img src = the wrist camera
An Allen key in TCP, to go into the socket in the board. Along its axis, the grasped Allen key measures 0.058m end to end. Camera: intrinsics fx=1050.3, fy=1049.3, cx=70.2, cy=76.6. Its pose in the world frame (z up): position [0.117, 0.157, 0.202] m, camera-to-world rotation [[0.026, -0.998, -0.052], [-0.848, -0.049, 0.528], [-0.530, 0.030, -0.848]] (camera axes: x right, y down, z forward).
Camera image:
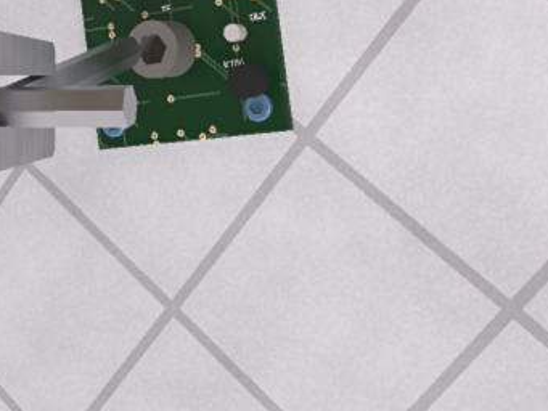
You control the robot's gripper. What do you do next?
Tilt the Allen key's tail end 8.5° toward the top of the picture and 9.5° further from the camera, pivoting on its tip. Turn it 7.1° anticlockwise, as seen from its tail end. Move the Allen key 0.7 mm nearer to the camera. Then push it straight in.

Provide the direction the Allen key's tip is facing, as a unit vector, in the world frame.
[0.14, 0.17, -0.98]

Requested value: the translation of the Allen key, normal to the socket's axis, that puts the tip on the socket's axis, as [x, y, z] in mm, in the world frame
[0.3, -0.7, 0.0]

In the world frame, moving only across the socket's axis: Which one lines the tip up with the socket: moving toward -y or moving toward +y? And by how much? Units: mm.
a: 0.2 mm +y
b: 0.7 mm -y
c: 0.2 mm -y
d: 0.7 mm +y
b

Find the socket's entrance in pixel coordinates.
[151, 49]

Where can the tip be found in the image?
[128, 50]

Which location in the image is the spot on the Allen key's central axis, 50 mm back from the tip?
[22, 100]

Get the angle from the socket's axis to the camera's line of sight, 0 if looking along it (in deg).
27.6°

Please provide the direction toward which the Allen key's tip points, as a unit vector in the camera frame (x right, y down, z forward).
[0.38, -0.18, 0.91]

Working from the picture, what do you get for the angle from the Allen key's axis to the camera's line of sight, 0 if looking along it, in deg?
21.1°

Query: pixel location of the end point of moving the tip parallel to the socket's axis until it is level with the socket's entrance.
[148, 50]
